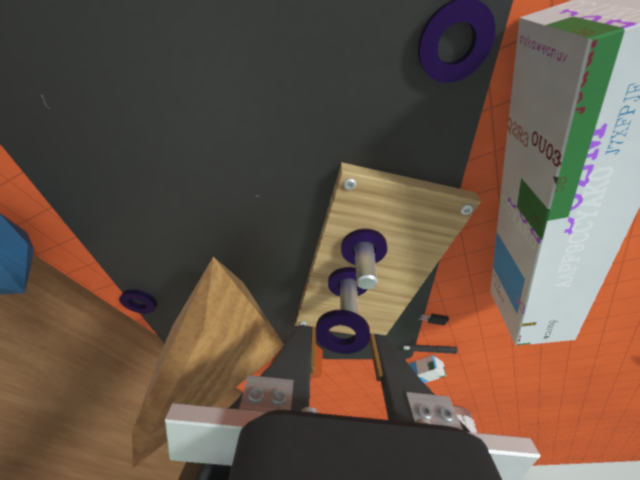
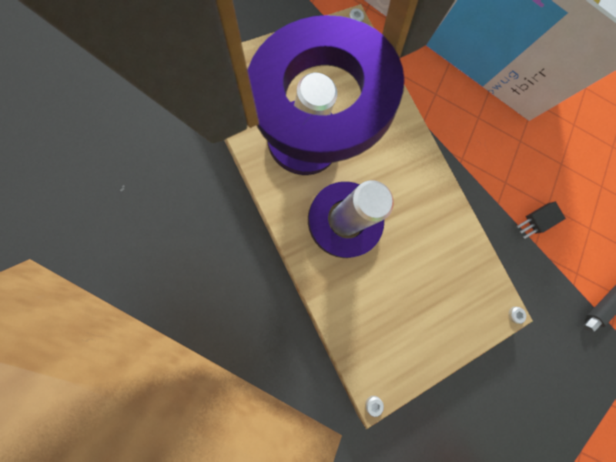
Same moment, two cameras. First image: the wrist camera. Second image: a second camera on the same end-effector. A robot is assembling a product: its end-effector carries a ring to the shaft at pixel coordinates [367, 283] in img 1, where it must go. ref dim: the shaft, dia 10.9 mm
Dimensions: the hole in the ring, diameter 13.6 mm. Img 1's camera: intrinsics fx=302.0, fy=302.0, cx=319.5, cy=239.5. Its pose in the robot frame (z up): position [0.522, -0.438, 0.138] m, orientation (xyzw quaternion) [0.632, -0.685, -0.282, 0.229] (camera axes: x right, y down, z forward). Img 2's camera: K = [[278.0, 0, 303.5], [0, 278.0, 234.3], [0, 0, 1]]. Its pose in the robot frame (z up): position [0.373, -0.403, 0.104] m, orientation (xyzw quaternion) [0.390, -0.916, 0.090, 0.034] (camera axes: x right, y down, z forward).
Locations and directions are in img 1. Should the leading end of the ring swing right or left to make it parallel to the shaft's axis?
left
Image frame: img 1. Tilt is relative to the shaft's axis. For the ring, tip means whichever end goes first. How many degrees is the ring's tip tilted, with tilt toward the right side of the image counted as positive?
4°
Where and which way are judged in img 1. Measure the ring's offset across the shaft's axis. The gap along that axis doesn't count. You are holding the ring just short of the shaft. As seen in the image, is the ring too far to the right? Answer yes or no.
No
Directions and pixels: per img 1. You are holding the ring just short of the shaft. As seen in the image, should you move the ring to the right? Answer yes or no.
Yes
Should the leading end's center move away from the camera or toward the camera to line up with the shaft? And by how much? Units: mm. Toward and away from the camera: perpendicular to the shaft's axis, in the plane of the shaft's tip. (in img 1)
toward, 9 mm
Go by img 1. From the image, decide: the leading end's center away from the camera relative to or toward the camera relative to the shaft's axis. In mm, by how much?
away, 9 mm
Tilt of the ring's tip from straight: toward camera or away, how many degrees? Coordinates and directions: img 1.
Away, 11°
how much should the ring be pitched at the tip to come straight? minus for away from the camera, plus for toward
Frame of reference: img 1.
+11°
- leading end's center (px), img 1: [342, 328]
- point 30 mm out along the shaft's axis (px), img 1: [372, 336]
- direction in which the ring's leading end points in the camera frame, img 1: [0.14, -0.52, 0.84]
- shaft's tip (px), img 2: [317, 89]
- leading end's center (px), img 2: [323, 97]
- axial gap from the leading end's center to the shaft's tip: 20 mm
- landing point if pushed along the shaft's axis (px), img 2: [307, 146]
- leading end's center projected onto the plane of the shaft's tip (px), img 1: [342, 295]
